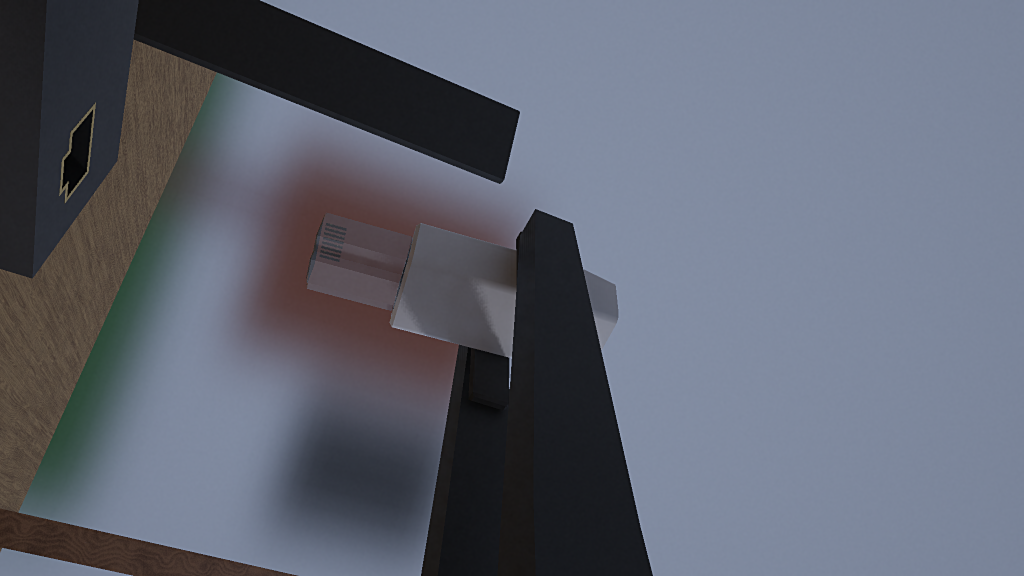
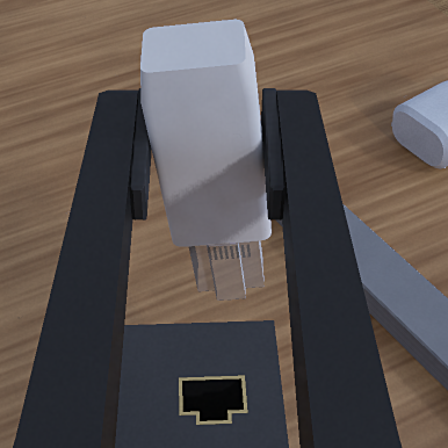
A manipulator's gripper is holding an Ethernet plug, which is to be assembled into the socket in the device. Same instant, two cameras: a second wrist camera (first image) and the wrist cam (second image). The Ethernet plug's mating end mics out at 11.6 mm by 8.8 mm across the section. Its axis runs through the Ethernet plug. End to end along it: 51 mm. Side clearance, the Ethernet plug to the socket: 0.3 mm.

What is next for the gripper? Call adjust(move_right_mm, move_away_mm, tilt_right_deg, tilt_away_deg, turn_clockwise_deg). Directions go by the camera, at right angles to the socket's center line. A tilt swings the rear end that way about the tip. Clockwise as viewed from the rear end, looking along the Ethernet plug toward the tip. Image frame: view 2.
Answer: adjust(-3.1, -0.2, 7, 2, -2)
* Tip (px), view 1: [315, 250]
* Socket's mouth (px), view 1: [79, 153]
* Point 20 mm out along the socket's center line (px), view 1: [213, 200]
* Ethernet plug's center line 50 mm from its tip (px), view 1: [594, 326]
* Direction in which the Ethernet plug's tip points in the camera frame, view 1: [-0.95, -0.26, -0.17]
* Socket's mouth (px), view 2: [212, 395]
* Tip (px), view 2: [230, 275]
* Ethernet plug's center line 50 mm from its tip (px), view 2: [194, 53]
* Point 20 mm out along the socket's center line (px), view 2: [213, 335]
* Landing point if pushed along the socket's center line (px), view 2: [227, 394]
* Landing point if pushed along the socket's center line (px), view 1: [78, 169]
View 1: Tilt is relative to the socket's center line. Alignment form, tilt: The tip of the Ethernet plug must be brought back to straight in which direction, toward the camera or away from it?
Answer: The tip must be brought back 6° toward the camera.
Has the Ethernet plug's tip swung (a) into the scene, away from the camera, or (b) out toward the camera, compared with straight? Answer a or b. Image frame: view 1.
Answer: a
